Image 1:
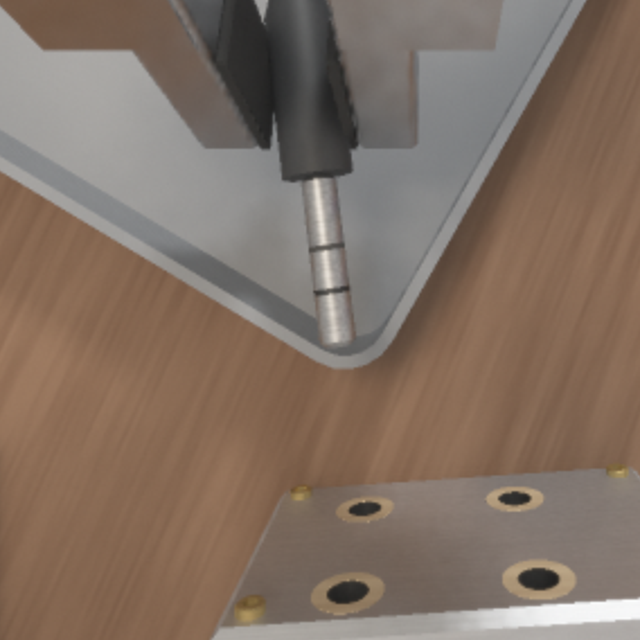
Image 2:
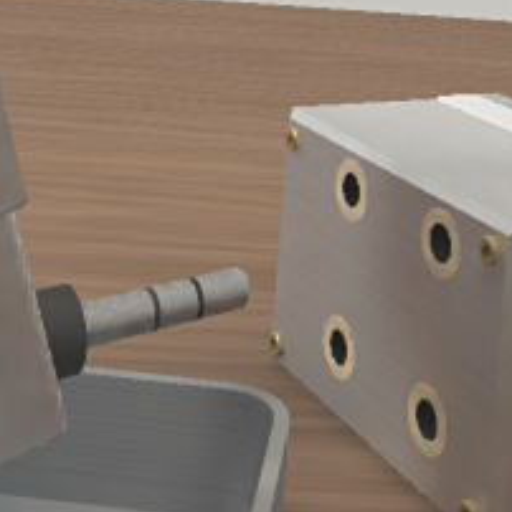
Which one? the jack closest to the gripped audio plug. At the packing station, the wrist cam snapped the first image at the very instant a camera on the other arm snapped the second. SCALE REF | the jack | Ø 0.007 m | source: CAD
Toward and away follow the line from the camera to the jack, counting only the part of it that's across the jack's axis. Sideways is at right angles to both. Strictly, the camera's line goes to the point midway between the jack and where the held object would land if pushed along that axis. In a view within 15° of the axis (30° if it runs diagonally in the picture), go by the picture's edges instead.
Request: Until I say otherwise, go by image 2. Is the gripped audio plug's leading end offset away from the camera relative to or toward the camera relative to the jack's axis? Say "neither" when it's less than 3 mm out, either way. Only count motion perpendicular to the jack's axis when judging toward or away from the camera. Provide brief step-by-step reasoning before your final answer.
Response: Image 2: tip at [243, 286], jack at [440, 243]
Image 1: tip at [338, 345], jack at [347, 592]
Let g be the gap along the axis, d the offset away from image 2's camera, and s the offset downward in image 2
s ≈ 2.8 mm
In image 2 it looks 32.8 mm out along the axis: 0.83 g + 0.56 d = 32.8
In image 1 it looks 0.6 mm across the axis (right is positive): 0.97 d - 0.26 s = 0.6
Solving: g = 38.6 mm, d = 1.4 mm
So: neither
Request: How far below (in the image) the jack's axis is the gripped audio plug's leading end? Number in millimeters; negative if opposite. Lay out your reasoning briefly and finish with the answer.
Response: Tip at [243, 286], jack at [440, 243]
Gap along the axis ≈ 38.8 mm
Pushed straight in, it lands at [438, 260]
Its miss has a component of 16.7 px down in the image
Scale that way ≈ 5.98 px/mm
Offset = 16.7 / 5.98 = 2.8 mm
So: 2.8
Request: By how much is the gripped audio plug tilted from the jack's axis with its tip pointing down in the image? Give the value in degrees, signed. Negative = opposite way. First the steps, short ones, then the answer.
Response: Tip at [243, 286]
30 mm back along its center line: [69, 329]
If it were straight, that would be at [64, 310]
The difference has a component of 18.7 px down in the image
At about 7.19 px/mm, that's 18.7 / 7.19 = 2.6 mm
Its rear end leans asin(2.6 / 30) = 5° that way, so its tip points up in the image
So: -5
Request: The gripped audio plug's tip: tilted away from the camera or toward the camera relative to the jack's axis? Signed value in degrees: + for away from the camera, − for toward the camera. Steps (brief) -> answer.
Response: Tip at [243, 286]
30 mm back along its center line: [69, 329]
If it were straight, that would be at [64, 310]
The difference has a component of 3.3 px toward the camera
At about 2.13 px/mm, that's 3.3 / 2.13 = 1.5 mm
Its rear end leans asin(1.5 / 30) = 3° that way, so its tip points away from the camera
So: 3
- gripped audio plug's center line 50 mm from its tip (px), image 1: [305, 69]
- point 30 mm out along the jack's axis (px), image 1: [338, 402]
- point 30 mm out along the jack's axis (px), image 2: [292, 261]
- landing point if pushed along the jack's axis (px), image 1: [350, 581]
